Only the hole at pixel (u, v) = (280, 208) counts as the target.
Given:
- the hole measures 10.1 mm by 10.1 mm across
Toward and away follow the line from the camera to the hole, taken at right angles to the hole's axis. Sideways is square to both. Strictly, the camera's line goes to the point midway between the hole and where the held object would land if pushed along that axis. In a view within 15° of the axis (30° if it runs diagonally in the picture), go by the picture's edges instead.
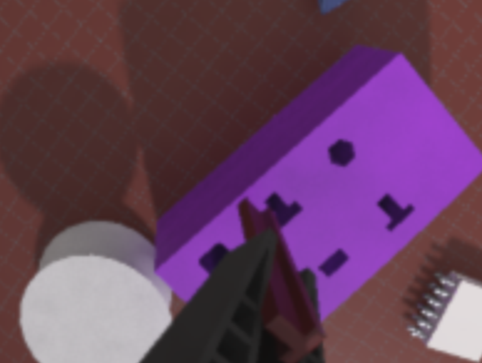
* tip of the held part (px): [251, 211]
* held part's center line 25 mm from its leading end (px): [259, 239]
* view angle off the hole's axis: 19.1 degrees
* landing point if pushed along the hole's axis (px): [248, 202]
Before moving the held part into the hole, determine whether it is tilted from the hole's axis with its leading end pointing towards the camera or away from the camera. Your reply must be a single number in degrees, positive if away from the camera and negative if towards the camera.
2.0
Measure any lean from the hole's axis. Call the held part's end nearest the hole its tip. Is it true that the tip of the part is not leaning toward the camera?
Yes
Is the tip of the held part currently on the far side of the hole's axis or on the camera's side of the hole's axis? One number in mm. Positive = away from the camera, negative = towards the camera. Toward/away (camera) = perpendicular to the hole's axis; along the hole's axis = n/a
-5.7
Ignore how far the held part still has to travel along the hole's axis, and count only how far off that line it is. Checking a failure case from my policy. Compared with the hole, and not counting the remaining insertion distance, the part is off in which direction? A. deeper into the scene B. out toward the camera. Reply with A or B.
B
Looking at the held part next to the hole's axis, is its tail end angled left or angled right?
left
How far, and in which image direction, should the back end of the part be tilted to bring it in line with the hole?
1.7° to the right
